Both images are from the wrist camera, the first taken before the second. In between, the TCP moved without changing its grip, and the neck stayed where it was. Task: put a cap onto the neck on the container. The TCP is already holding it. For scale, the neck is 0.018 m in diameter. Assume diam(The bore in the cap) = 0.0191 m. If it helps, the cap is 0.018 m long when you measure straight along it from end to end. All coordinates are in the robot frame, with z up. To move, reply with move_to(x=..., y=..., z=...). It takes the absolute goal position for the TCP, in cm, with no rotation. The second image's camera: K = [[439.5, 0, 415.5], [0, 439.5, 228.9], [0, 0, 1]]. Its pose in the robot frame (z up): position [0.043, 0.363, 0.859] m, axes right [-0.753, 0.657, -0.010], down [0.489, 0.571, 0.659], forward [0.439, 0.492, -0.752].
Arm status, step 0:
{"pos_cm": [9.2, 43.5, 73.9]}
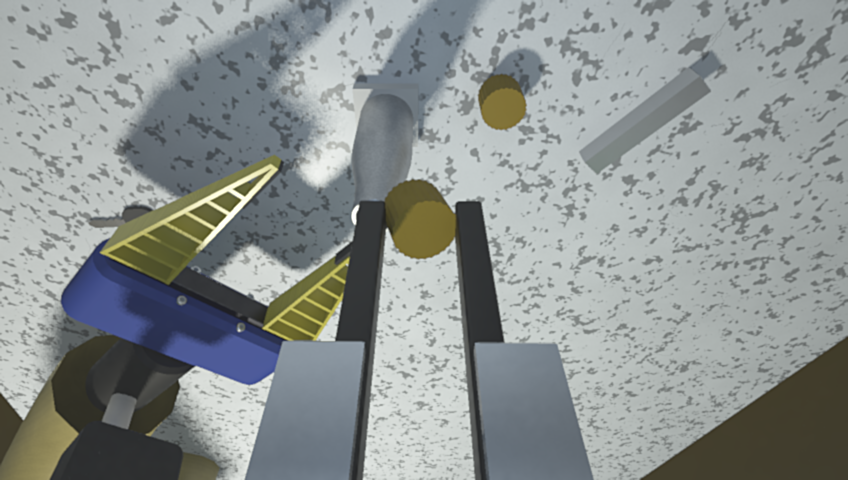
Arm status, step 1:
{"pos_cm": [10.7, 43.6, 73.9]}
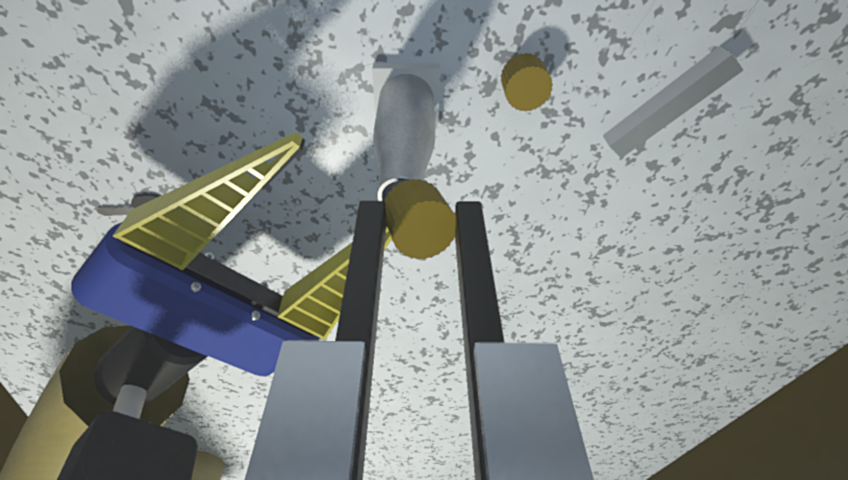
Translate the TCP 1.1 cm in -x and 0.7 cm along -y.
move_to(x=9.6, y=42.9, z=73.9)
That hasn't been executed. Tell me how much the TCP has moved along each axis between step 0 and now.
[1.5, 0.1, 0.0]
